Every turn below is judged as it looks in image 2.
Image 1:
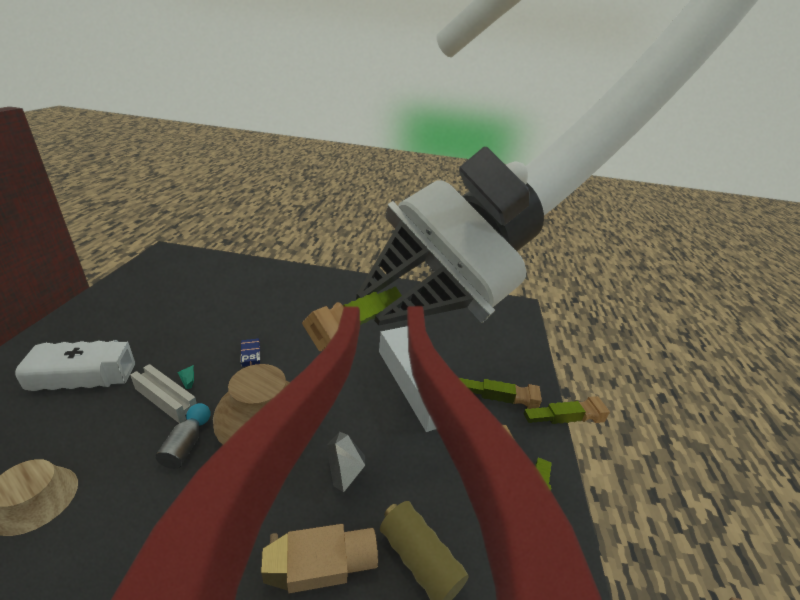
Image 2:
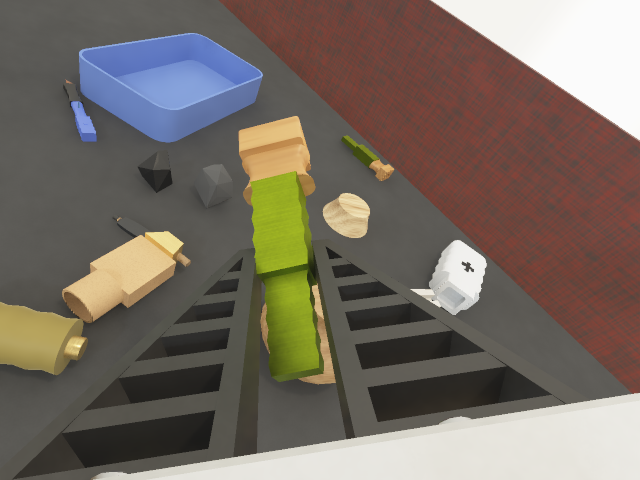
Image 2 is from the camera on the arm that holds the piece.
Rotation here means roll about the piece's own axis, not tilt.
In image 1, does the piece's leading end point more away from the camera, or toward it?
Toward
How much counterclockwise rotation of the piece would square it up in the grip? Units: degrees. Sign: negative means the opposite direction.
-10
